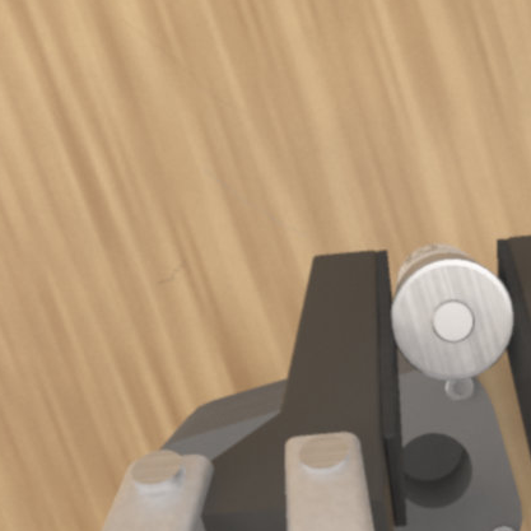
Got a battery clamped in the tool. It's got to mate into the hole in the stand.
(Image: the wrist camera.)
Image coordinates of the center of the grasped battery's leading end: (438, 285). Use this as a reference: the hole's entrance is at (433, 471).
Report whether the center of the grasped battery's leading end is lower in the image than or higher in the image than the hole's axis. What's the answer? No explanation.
Higher
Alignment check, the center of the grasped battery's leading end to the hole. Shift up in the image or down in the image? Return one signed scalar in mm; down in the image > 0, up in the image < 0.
39.1
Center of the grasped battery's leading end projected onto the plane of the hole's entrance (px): (430, 275)
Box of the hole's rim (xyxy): [394, 433, 472, 508]
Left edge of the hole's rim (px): (394, 471)
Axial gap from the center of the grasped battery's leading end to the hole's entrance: 22.0 mm
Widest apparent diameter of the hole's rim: 78 px
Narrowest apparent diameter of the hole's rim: 75 px
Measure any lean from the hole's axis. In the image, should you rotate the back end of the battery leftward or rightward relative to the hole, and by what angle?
Rightward, 2.3°
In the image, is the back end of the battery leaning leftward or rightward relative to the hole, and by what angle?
Leftward, 2.3°
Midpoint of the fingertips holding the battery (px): (444, 285)
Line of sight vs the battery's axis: 5.0°
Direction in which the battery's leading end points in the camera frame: [0.00, -0.13, 0.99]
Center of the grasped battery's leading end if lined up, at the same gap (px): (442, 507)
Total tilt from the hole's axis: 2.3°
